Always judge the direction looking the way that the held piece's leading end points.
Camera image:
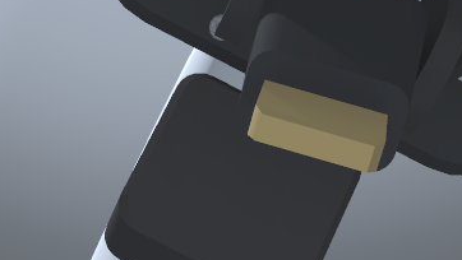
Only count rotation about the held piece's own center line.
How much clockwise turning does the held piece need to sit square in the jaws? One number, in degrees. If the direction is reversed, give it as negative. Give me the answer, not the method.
-12

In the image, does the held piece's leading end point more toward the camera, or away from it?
toward
